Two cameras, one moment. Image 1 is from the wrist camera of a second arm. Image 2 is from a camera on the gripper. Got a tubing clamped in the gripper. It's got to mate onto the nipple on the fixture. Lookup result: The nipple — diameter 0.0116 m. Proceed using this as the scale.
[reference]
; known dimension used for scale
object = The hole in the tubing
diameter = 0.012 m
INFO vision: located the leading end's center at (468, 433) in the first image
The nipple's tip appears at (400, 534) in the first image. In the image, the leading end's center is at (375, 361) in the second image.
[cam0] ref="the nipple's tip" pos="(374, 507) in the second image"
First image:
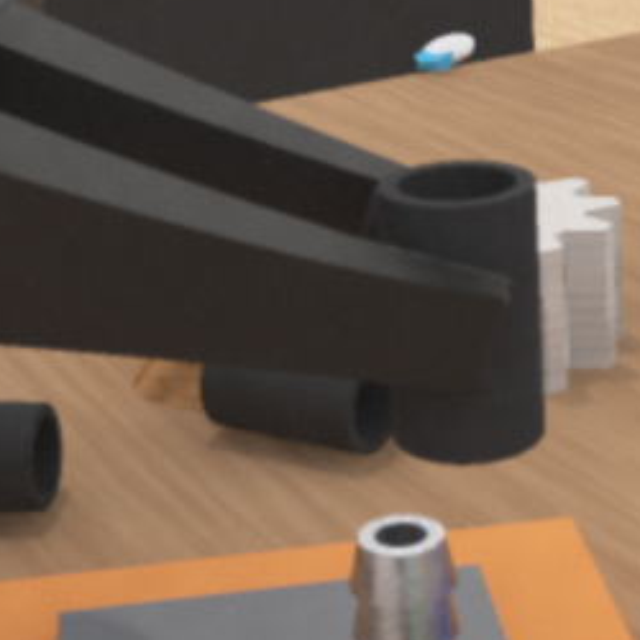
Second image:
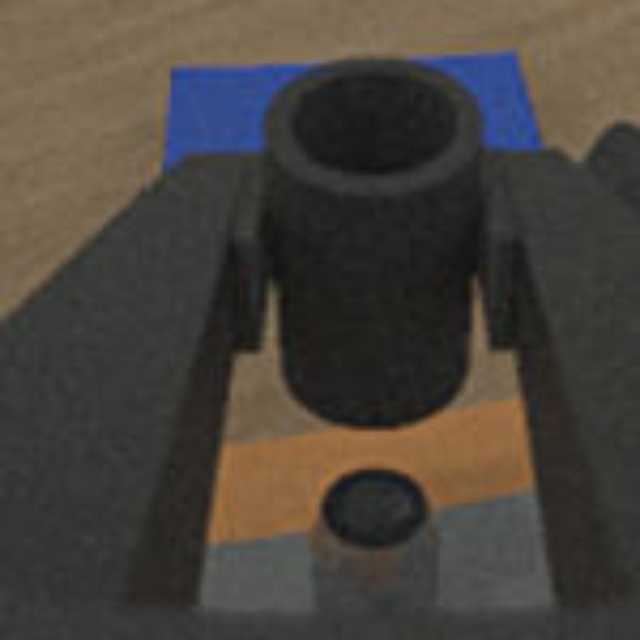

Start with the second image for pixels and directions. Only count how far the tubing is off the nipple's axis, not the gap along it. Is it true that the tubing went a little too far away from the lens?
Yes
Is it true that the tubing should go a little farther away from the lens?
No
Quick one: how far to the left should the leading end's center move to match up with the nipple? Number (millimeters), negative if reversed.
0.1
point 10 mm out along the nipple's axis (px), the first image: (395, 447)
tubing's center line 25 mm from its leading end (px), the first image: (457, 201)
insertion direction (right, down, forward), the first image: [0.05, 0.96, 0.29]
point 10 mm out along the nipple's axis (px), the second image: (374, 441)
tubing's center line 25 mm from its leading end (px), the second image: (373, 141)
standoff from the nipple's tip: 11.3 mm
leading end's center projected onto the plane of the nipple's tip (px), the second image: (375, 439)
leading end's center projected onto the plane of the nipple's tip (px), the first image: (473, 534)
